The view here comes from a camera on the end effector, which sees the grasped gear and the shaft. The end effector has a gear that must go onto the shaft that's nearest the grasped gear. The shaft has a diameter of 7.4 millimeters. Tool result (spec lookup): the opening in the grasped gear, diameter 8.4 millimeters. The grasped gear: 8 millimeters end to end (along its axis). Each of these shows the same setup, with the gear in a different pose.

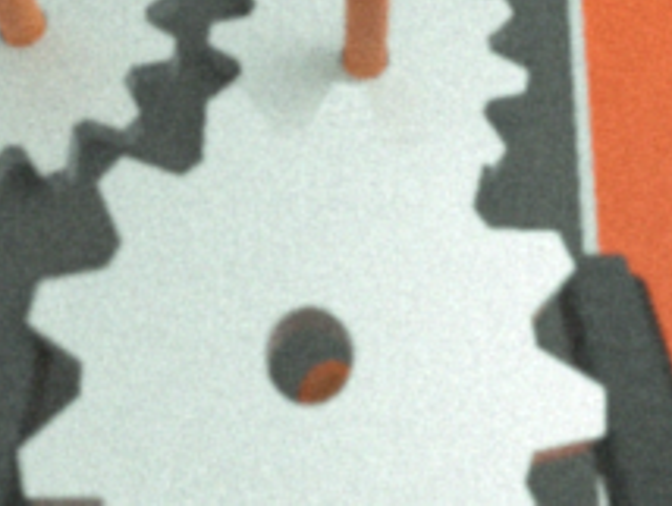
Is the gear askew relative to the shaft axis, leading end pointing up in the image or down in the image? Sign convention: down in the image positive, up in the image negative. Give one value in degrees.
0

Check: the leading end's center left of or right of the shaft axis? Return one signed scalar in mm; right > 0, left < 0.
-2

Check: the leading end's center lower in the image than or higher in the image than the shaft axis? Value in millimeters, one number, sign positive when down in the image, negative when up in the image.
0

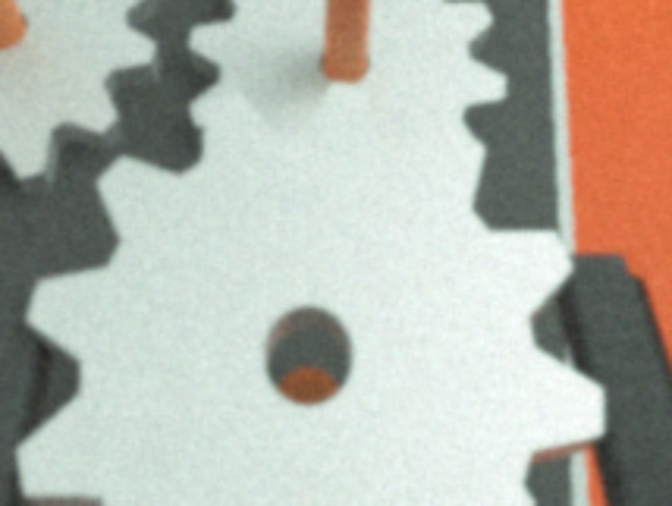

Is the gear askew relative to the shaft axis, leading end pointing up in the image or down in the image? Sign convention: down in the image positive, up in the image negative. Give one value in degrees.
0

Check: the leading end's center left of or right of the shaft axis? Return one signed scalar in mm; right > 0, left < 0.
0

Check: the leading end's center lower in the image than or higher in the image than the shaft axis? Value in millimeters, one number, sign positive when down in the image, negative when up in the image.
0

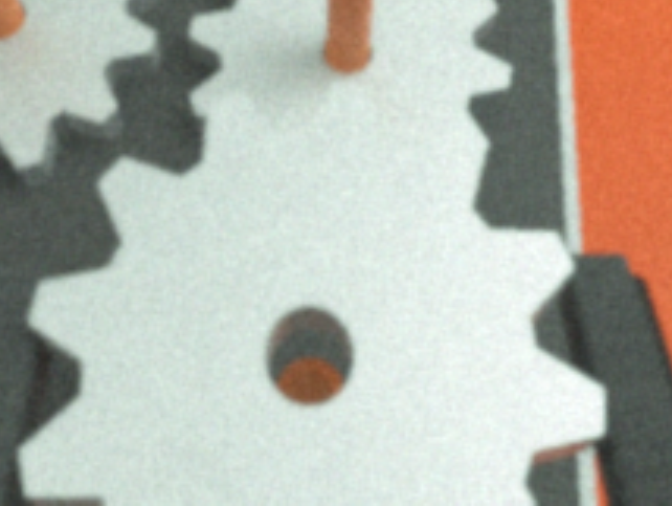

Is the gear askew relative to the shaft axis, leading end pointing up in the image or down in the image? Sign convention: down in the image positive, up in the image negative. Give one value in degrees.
0

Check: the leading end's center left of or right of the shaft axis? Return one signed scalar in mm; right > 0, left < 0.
0

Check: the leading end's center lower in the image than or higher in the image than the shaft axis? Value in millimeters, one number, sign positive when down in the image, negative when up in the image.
0
